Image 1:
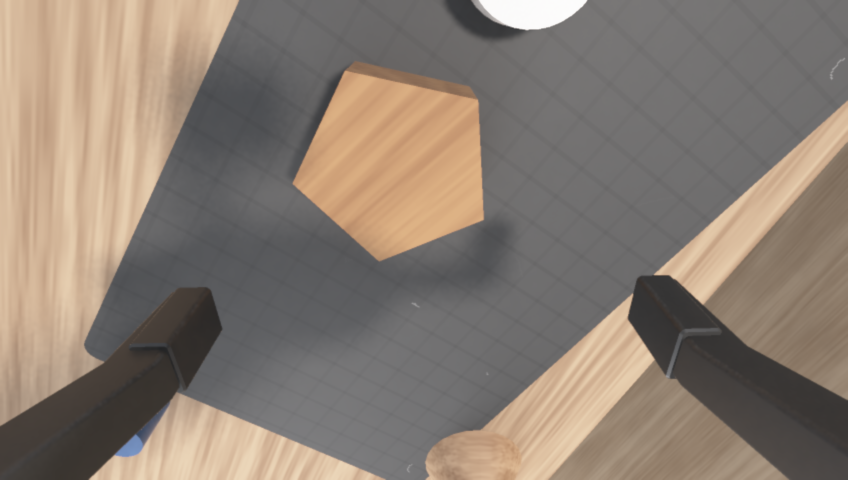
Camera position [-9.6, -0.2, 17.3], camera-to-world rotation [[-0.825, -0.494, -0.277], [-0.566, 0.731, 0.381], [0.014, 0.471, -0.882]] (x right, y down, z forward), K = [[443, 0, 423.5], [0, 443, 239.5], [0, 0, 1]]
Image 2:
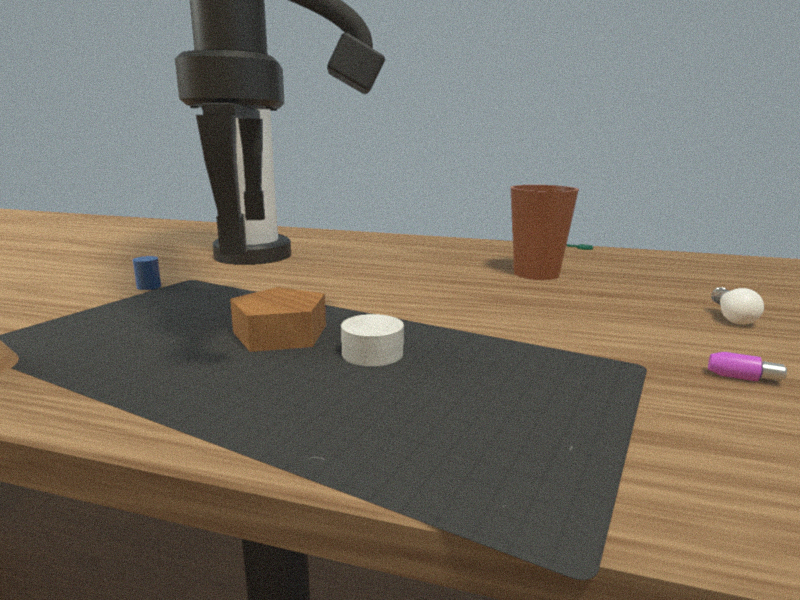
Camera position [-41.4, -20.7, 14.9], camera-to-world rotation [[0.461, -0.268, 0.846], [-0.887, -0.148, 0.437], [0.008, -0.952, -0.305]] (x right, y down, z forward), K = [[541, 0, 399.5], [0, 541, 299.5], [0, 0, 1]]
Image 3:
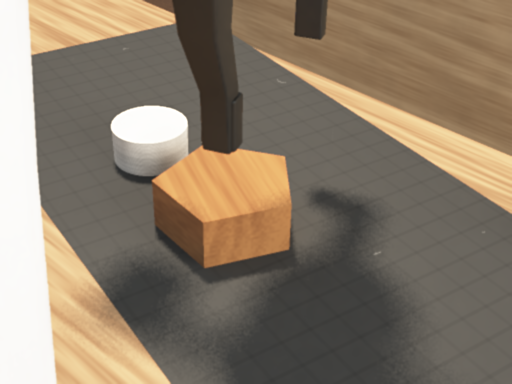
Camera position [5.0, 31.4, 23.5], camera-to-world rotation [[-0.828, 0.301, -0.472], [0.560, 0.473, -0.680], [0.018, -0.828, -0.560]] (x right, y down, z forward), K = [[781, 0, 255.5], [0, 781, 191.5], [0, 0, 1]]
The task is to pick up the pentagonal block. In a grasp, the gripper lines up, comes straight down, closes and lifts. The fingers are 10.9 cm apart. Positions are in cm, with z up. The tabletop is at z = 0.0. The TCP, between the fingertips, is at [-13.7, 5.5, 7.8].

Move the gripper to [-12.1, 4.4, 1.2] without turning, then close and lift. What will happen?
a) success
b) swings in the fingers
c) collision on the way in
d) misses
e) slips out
a

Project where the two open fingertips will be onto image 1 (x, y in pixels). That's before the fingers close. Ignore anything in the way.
[256, 164] and [546, 156]

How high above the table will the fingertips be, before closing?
1.2 cm

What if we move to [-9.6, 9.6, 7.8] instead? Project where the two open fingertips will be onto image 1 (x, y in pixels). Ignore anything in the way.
[15, 342] and [414, 332]

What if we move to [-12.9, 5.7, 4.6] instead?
[231, 243] and [566, 235]

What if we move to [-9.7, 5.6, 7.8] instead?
[56, 236] and [511, 225]

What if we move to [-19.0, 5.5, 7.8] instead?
[387, 389] and [754, 379]

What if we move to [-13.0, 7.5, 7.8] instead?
[166, 347] and [560, 337]

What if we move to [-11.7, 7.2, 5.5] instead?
[165, 273] and [514, 263]
